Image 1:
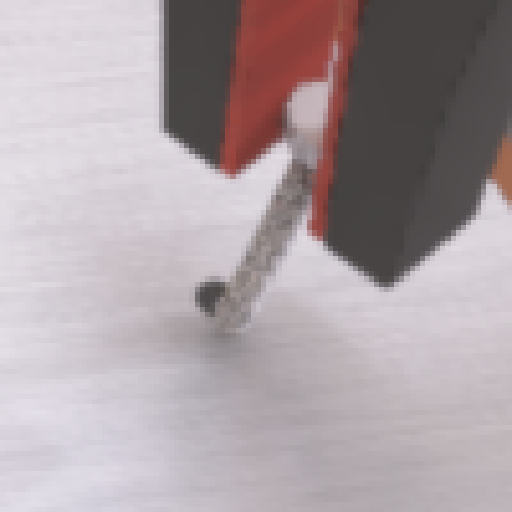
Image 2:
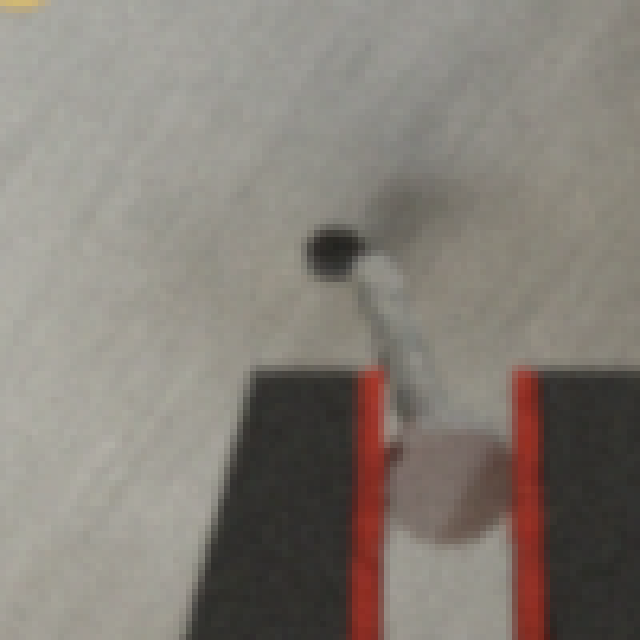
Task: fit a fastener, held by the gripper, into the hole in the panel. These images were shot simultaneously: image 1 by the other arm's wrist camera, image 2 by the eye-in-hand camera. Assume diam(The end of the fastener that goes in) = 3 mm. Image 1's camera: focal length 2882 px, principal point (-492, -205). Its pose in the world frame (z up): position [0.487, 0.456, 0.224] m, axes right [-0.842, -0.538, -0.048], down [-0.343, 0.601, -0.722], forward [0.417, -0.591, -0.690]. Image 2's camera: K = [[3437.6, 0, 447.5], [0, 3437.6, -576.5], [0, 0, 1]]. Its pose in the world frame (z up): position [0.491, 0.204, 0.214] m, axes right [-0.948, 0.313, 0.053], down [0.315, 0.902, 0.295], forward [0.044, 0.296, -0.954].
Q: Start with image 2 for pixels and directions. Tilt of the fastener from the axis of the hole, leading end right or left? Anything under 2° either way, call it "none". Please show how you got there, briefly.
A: Leading end at (373, 274)
20 mm back along its center line: (430, 430)
If it were straight, that would be at (384, 466)
The difference has a component of 47.4 px right
At about 18.03 px/mm, that's 47.4 / 18.03 = 2.6 mm
Its rear end leans asin(2.6 / 20) = 7° that way, so its leading end points left
Final answer: Left
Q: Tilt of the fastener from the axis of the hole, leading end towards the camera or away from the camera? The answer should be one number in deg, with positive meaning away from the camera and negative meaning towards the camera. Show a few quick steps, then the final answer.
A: Leading end at (373, 274)
20 mm back along its center line: (430, 430)
If it were straight, that would be at (384, 466)
The difference has a component of 30.1 px towards the camera
At about 15.62 px/mm, that's 30.1 / 15.62 = 1.9 mm
Its rear end leans asin(1.9 / 20) = 5° that way, so its leading end points away from the camera
Final answer: 5
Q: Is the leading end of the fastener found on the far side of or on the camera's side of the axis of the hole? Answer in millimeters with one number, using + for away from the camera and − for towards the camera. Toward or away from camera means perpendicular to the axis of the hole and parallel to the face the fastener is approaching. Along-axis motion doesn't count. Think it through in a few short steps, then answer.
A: Image 2: leading end at (373, 274), hole at (334, 254)
Image 1: leading end at (231, 319), hole at (217, 298)
Let g be the gap along the axis, d the offset away from image 2's camera, and s the offset to the right in image 2
s ≈ 2.3 mm
In image 2 it looks 1.3 mm out along the axis: 0.51 g + 0.86 d - 0.01 s = 1.3
In image 1 it looks -1.3 mm out along the axis: 0.61 g - 0.69 d - 0.39 s = -1.3
Solving: g = 0.6 mm, d = 1.2 mm
Final answer: 1.2
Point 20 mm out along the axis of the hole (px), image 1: (249, 142)
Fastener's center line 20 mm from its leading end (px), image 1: (308, 170)
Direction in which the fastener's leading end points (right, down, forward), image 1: [-0.11, 0.69, 0.71]
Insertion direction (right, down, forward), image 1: [0.05, 0.72, 0.69]
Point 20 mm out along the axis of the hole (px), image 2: (342, 443)
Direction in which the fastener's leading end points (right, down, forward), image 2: [-0.18, -0.19, 0.96]
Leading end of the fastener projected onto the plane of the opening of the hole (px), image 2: (372, 269)
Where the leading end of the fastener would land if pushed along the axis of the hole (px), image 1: (230, 323)
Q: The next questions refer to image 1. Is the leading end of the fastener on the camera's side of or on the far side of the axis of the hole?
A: Camera's side
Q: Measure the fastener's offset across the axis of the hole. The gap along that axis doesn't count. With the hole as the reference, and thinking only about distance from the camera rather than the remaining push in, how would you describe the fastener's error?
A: Closer to the camera than the target
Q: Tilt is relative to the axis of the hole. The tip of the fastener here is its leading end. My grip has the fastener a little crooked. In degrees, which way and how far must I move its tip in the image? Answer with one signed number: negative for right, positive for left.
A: -9°
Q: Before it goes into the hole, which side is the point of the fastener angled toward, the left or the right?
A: It's angled toward the left.
